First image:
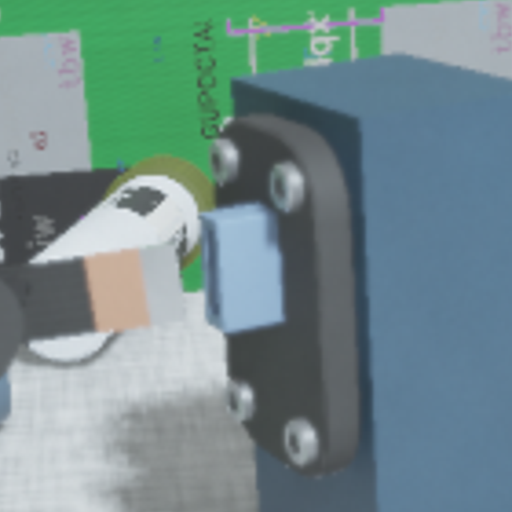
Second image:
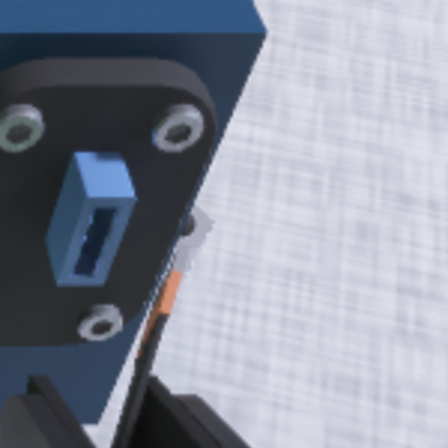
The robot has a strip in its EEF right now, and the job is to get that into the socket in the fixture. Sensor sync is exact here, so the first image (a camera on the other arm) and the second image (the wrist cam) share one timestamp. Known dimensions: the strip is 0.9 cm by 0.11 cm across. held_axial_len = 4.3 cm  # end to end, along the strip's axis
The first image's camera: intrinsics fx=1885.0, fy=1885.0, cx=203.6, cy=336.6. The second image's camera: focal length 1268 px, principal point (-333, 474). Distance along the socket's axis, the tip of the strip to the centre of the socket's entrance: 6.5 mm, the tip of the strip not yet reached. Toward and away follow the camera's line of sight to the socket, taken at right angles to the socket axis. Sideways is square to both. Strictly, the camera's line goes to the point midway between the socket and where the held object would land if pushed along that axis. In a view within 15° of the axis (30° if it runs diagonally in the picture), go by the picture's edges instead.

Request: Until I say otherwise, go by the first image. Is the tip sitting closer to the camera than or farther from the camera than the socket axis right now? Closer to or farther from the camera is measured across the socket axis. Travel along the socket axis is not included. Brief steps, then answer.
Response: The first image: tip at (180, 281), socket at (211, 273)
The second image: tip at (171, 273), socket at (95, 243)
Let g be the gap along the axis, d the offset away from the first image's camera, and s the offset downward in the first image
s ≈ 0.3 mm
In the first image it looks 3.5 mm out along the axis: 0.93 g + 0.37 d = 3.5
In the second image it looks 6.6 mm across the axis (right is positive): -0.99 d - 0.16 s = 6.6
Solving: g = 6.4 mm, d = -6.7 mm
So: Closer

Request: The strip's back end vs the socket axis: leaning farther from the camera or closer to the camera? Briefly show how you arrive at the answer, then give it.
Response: If it were straight, the strip would be seen about 69° from end-on
It's seen about 93° from end-on
Its back end leans 93 - 69 = 24° farther from the camera, so its tip points closer to the camera
So: Farther

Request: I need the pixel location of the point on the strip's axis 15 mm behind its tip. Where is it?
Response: (47, 300)

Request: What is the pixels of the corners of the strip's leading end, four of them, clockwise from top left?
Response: (174, 241), (186, 318), (186, 321), (174, 244)

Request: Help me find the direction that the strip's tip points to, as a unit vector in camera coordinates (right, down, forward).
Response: [0.99, -0.14, -0.05]

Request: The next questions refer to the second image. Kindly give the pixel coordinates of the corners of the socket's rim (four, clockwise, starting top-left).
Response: (96, 208), (118, 208), (93, 276), (73, 276)

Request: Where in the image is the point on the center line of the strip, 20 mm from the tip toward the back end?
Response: (129, 413)

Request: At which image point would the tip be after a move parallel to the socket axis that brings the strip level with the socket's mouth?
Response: (157, 231)

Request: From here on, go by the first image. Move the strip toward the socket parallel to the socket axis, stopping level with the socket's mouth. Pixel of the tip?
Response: (233, 271)
